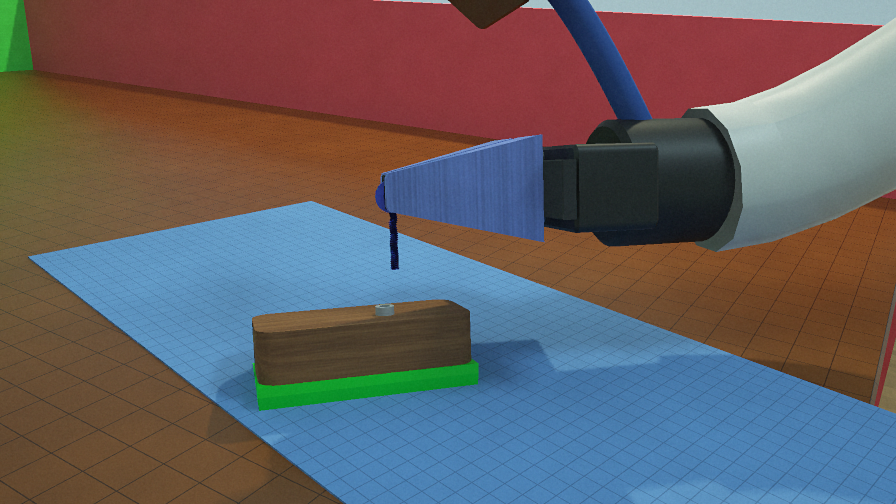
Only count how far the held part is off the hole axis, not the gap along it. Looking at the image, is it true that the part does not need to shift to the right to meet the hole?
Yes

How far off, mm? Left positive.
-5.2 mm
